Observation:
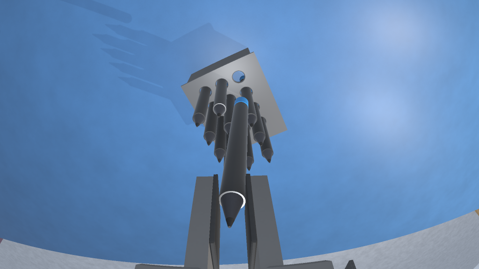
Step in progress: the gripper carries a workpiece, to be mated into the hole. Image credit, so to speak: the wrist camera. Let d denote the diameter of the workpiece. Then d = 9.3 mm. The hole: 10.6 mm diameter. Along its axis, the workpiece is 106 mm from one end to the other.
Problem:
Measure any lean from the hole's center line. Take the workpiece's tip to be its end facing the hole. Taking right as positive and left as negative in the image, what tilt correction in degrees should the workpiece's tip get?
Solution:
-4°

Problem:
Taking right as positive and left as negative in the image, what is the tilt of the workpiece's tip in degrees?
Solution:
4°

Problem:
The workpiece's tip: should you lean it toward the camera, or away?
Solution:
toward

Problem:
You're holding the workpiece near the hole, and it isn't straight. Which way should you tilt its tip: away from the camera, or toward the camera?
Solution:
toward

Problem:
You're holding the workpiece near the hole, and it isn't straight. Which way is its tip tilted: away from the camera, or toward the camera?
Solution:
away
